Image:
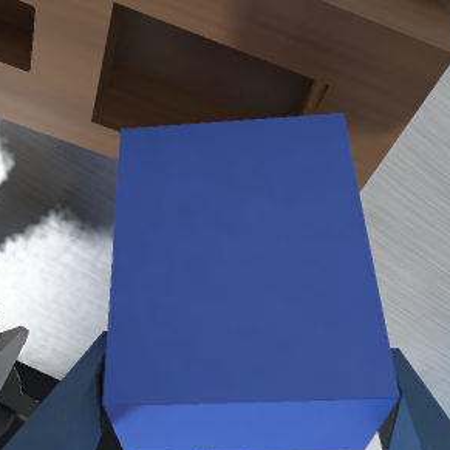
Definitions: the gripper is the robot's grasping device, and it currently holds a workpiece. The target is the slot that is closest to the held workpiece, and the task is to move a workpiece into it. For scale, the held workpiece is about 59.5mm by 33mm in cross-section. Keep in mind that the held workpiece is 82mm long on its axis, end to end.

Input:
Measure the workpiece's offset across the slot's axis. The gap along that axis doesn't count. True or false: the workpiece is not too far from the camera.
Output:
False
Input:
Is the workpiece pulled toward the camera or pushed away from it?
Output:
pushed
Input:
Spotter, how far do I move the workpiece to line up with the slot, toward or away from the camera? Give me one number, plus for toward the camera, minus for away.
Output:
+5.1 mm
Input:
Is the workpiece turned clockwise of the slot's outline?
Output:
No.
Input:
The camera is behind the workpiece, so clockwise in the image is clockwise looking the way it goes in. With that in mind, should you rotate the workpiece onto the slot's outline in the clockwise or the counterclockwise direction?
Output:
Rotate it in the clockwise direction.
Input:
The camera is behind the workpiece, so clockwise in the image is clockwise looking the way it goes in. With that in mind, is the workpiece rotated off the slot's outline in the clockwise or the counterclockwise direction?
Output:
It's rotated off in the counterclockwise direction.
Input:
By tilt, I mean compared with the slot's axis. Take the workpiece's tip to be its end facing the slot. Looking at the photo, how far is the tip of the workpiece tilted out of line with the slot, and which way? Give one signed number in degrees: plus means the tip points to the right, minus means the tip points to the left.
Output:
-11°
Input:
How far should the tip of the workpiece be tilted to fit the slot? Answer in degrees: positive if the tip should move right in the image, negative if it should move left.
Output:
+11°
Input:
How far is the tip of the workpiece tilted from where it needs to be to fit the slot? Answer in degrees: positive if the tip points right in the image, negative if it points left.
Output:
-11°
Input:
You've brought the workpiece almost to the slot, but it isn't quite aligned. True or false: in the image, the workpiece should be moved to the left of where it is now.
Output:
True
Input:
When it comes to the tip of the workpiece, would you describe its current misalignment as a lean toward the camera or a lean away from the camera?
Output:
Toward
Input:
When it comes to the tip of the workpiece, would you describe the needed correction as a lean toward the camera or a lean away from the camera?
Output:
Away
